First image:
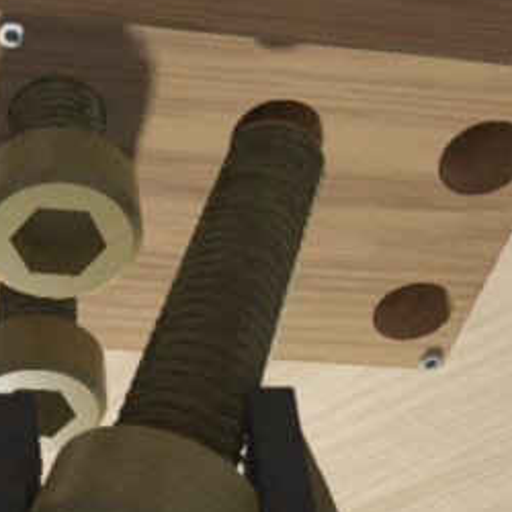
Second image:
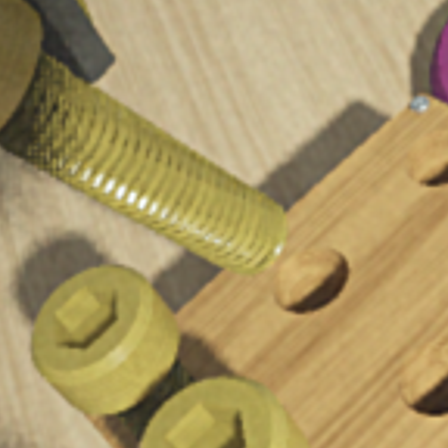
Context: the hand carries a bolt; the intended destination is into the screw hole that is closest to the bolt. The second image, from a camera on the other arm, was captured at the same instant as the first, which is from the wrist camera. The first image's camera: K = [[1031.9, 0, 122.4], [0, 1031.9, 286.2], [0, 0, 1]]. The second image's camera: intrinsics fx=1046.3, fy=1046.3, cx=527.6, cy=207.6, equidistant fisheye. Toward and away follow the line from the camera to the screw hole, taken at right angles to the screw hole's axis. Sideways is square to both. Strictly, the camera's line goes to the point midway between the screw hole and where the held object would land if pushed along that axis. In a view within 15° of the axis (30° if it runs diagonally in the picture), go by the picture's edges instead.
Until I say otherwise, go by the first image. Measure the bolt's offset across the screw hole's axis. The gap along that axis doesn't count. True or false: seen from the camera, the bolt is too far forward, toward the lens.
True
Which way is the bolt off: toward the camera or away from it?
Toward the camera, 7.7 mm.
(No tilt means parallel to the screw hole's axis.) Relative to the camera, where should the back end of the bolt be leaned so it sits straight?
Away from the camera
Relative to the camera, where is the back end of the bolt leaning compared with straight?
Toward the camera
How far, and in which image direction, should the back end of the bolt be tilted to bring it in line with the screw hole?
19° to the right
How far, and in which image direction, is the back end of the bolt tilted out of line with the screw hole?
19° to the left
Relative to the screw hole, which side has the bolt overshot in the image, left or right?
Left
